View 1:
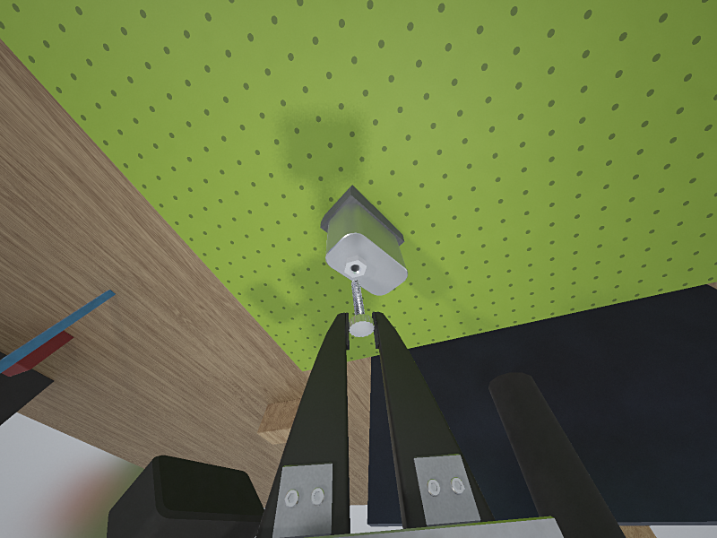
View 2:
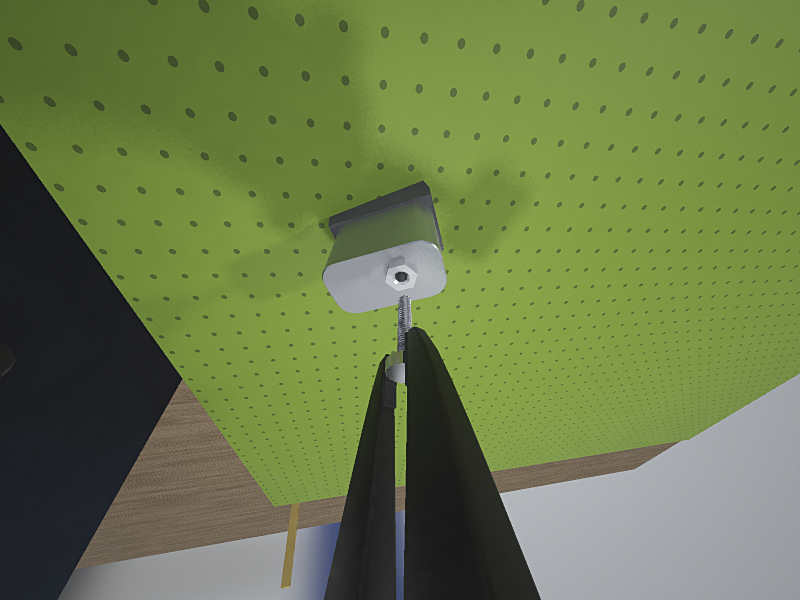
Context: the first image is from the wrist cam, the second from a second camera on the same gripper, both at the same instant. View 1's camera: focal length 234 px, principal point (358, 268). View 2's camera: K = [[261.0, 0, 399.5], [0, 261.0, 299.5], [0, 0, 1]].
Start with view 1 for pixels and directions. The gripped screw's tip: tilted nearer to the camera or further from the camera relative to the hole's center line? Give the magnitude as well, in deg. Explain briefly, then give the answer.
If it were straight, the gripped screw would be seen about 44° from end-on
It's seen about 43° from end-on
Its rear end leans 44 - 43 = 1° nearer to the camera, so its tip points further from the camera
Answer: Further, 1 deg

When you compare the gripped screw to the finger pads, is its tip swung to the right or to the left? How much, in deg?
Left, 2 deg

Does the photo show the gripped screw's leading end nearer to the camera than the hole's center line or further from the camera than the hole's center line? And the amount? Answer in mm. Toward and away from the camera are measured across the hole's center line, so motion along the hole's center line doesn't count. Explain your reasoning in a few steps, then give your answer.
View 1: tip at (355, 282), hole at (355, 269)
View 2: tip at (404, 299), hole at (401, 278)
Let g be the gap along the axis, d the offset away from view 1's camera, and s the offset to the right in view 1
s ≈ -0.6 mm
In view 1 it looks 9.1 mm out along the axis: 0.65 g + 0.76 d = 9.1
In view 2 it looks 9.7 mm out along the axis: 0.6 g - 0.35 d + 0.72 s = 9.7
Solving: g = 15.9 mm, d = -1.6 mm
Answer: Nearer, 1.6 mm

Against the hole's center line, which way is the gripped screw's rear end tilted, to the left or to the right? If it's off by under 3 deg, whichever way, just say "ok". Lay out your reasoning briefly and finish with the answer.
Tip at (355, 282)
30 mm back along its center line: (360, 317)
If it were straight, that would be at (358, 318)
The difference has a component of 2.3 px to the right
At about 1.72 px/mm, that's 2.3 / 1.72 = 1.3 mm
Its rear end leans asin(1.3 / 30) = 2° that way, so its tip points to the left
Answer: ok
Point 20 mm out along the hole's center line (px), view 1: (356, 288)
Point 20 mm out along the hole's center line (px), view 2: (401, 305)
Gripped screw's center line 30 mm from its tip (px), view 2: (404, 353)
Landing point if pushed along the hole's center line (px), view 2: (404, 278)
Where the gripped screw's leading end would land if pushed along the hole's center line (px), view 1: (354, 267)

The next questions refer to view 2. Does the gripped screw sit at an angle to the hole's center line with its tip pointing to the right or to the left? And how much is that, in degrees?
0 deg
